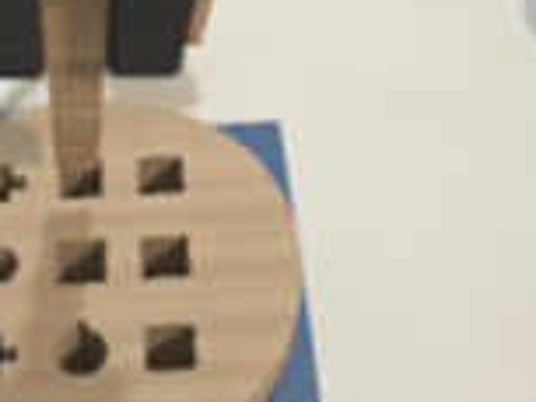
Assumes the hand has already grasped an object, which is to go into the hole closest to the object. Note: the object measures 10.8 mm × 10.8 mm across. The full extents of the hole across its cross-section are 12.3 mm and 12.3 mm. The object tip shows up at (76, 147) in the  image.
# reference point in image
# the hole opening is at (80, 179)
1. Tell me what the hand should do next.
Swing the object's back end 3° to the left and 18° further from the camera, pivoting on its tip. Move the object 5 mm further from the camera. Then push it straight in.

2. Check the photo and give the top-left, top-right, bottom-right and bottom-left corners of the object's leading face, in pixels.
(54, 127), (98, 126), (99, 167), (55, 168)

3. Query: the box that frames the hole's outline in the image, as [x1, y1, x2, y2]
[57, 159, 104, 199]

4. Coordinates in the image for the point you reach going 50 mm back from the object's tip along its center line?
(75, 65)

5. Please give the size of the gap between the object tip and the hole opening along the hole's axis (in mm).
22 mm
